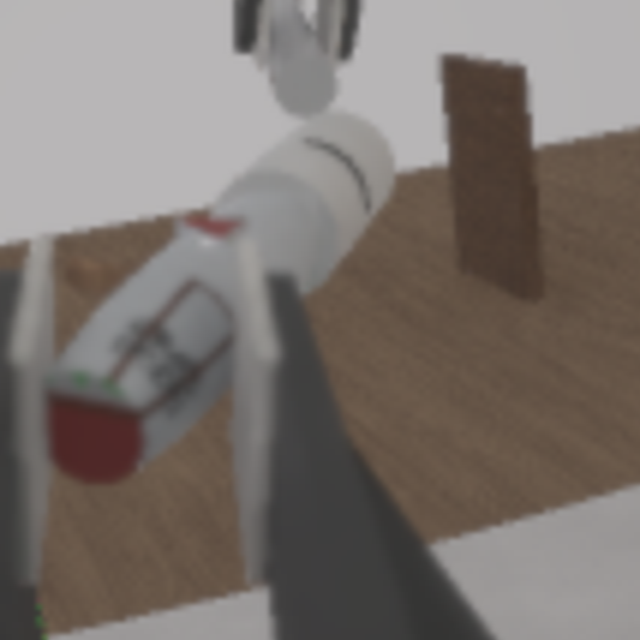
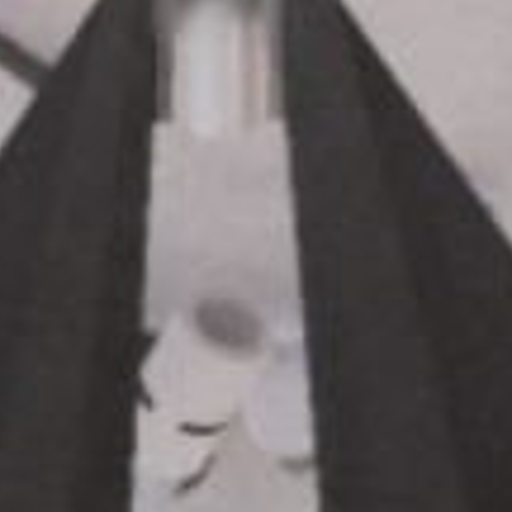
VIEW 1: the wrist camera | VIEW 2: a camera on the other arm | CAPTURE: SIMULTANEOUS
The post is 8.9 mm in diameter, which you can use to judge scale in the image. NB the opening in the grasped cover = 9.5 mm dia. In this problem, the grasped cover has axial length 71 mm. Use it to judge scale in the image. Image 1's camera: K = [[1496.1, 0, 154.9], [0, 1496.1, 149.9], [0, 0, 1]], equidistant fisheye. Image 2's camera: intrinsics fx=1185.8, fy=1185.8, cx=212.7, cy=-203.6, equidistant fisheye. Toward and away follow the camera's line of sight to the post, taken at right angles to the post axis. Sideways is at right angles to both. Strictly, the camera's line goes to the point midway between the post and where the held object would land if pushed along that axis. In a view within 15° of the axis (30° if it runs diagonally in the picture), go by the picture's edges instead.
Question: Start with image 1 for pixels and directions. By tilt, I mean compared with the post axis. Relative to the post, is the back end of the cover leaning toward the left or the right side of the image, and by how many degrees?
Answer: Toward the left side, 20.7 degrees
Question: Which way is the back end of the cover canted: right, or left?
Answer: It's canted left.
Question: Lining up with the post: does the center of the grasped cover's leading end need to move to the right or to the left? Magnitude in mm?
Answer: left, 0.3 mm
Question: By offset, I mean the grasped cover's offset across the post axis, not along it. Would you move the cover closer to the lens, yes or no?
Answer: Yes
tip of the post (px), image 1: (305, 87)
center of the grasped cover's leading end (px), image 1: (339, 166)
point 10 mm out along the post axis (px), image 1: (313, 106)
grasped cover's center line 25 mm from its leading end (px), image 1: (274, 234)
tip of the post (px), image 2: (218, 118)
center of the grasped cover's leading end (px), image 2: (228, 322)
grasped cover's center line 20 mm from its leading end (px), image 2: (173, 418)
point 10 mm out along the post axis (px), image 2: (219, 189)
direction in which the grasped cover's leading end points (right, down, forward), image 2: [0.37, -0.89, -0.27]
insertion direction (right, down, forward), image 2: [-0.01, -0.96, -0.26]
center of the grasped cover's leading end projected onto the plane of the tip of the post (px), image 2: (227, 112)
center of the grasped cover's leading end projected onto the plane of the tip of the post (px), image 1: (311, 96)
